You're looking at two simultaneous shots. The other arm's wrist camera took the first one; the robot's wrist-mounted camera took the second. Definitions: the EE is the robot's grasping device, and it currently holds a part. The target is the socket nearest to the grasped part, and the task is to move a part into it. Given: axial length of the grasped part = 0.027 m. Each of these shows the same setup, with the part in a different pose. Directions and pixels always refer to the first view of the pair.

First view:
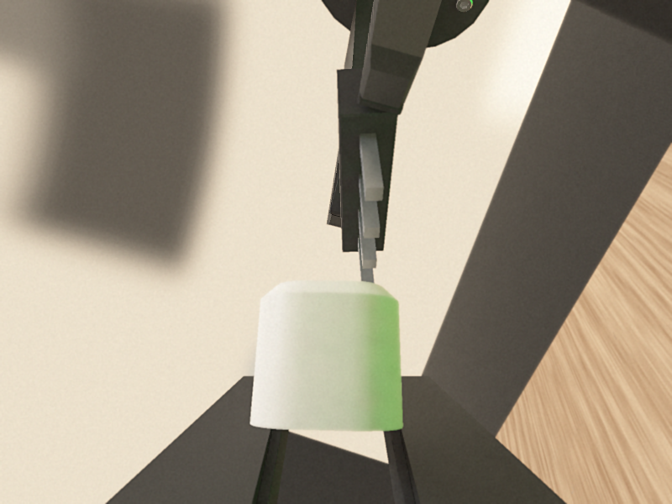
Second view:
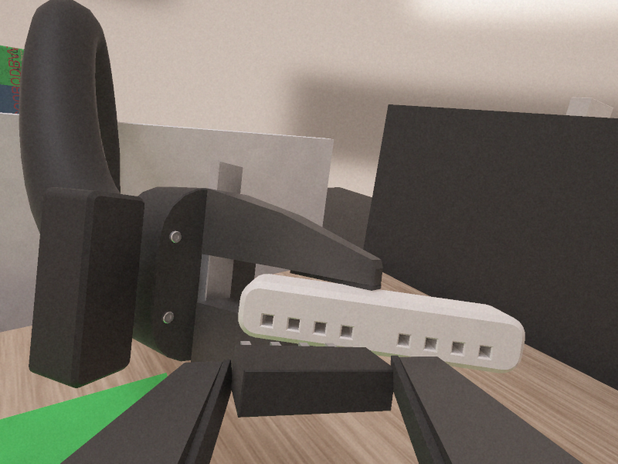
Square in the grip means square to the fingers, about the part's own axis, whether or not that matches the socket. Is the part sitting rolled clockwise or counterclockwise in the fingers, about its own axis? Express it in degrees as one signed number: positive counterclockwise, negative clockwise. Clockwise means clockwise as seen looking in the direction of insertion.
-9
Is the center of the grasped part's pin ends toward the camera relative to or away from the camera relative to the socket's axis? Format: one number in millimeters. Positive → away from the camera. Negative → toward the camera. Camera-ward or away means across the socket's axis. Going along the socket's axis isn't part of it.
-4.3
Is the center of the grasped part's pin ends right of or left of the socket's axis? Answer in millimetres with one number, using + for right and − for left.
3.4
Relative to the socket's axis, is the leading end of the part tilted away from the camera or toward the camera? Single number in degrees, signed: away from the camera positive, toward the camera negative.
-20
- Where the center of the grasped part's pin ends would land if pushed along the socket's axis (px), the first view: [371, 305]
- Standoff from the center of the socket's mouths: 9.2 mm

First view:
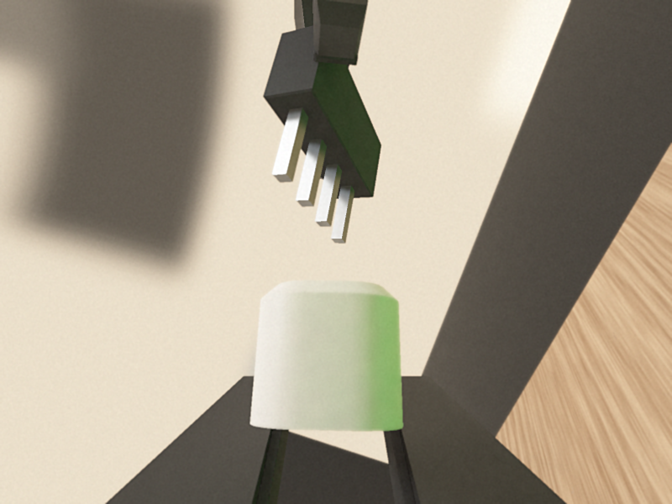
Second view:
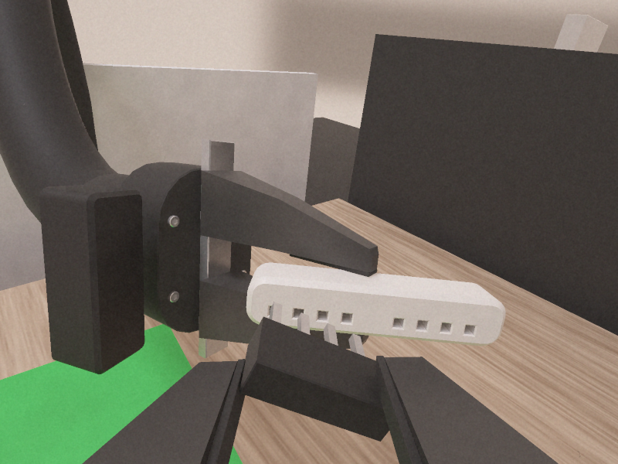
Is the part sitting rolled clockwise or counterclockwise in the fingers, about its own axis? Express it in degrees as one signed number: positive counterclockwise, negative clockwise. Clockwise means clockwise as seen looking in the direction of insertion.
-28
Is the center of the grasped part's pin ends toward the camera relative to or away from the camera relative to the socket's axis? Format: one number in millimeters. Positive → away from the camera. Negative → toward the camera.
0.9
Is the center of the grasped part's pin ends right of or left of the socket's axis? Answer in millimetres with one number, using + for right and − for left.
-6.5
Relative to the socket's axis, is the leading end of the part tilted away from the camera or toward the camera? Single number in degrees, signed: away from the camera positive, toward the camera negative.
-2
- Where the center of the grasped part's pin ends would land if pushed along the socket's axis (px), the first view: [310, 310]
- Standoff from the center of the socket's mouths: 17.6 mm

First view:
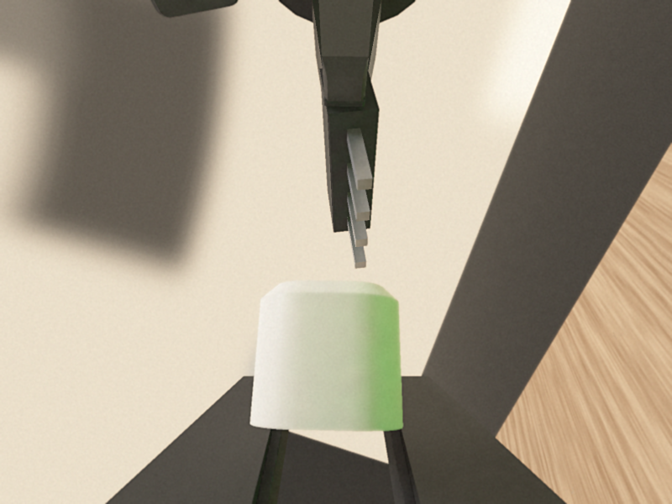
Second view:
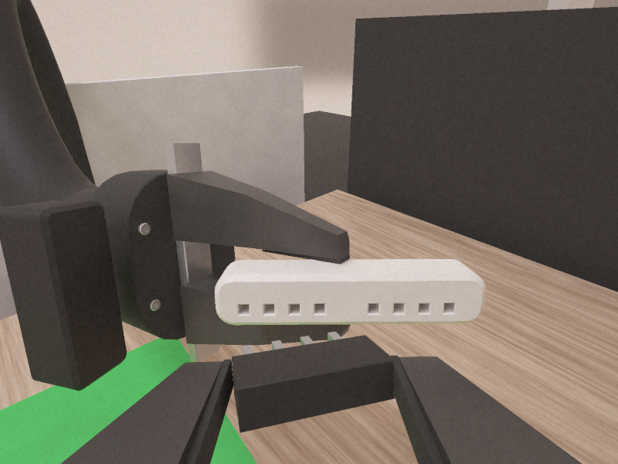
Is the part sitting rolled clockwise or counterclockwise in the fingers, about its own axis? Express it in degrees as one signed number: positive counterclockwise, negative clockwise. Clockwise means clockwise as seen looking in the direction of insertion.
1
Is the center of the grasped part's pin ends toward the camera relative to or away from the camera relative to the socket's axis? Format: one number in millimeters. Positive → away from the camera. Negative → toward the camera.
3.4
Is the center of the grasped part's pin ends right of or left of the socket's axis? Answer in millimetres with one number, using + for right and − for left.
2.2
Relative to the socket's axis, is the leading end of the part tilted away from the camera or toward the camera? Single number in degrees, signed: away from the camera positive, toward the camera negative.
-16
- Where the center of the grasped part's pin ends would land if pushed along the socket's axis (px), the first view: [362, 314]
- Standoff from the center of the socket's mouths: 15.6 mm

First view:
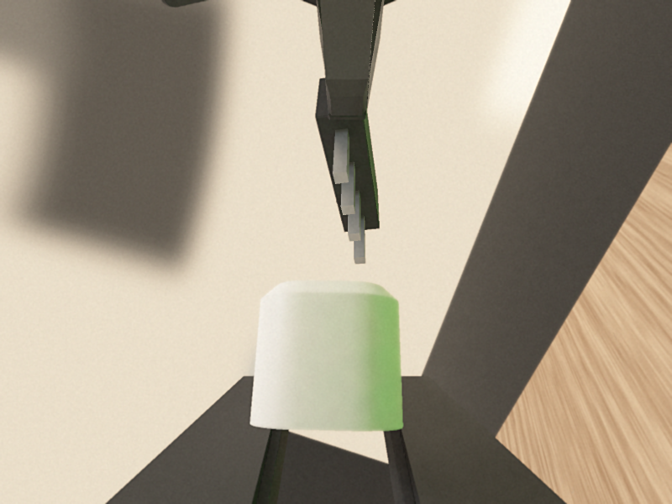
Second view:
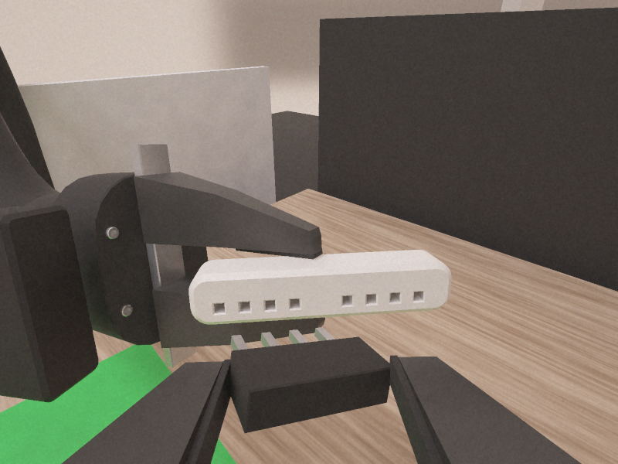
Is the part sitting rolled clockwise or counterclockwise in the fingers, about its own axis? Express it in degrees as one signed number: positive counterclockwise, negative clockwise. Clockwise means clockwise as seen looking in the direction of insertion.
-9
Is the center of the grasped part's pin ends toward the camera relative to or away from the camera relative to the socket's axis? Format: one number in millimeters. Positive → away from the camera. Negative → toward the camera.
6.7
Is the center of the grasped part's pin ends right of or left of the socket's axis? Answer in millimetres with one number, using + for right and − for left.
0.2
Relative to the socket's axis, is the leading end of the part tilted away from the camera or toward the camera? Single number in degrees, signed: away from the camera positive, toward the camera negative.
-20
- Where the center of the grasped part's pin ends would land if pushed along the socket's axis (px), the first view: [350, 317]
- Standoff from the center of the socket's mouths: 18.3 mm
